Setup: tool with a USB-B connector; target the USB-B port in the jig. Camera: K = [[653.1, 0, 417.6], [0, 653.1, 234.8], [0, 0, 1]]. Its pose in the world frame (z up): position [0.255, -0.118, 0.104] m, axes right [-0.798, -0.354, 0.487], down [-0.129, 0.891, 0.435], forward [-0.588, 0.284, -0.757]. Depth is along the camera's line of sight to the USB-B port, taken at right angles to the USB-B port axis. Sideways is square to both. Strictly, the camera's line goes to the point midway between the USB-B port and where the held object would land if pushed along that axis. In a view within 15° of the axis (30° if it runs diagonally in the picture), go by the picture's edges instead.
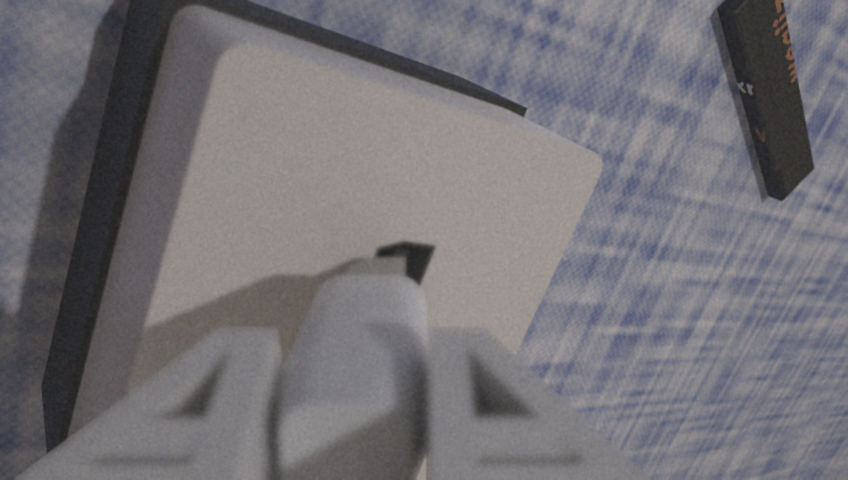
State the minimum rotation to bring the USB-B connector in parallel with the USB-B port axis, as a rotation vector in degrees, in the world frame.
[-3, -32, 0]
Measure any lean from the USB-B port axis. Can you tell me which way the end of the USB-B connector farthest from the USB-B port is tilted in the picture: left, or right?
Left
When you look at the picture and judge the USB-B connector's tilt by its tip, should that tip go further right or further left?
The tip should go further left.
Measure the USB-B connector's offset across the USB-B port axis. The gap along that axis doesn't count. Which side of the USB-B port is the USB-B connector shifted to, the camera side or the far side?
The camera side, 4.2 mm.
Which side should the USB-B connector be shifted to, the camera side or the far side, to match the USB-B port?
The far side, 4.2 mm.
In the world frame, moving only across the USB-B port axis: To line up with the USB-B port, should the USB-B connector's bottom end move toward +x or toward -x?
-x
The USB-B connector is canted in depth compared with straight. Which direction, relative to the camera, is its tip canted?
Away from the camera
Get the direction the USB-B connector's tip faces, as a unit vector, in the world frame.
[-0.53, 0.05, -0.84]
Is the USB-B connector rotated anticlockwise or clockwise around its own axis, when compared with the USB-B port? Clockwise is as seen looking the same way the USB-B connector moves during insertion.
Anticlockwise
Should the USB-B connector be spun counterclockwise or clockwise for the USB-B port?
Clockwise
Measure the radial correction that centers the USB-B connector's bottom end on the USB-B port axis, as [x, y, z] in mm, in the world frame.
[-5.2, -0.3, 0.0]
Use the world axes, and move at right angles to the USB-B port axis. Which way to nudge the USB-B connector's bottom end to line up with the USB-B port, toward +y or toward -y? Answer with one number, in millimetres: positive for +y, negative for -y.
-0.3
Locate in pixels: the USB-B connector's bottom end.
(377, 286)
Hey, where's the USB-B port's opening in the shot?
(397, 273)
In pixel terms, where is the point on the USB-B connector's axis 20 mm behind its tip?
(365, 352)
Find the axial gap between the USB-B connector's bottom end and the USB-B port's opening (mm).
4.0 mm
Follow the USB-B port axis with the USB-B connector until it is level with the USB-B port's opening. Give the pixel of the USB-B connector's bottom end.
(364, 271)
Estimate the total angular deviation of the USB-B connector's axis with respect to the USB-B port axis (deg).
32 degrees
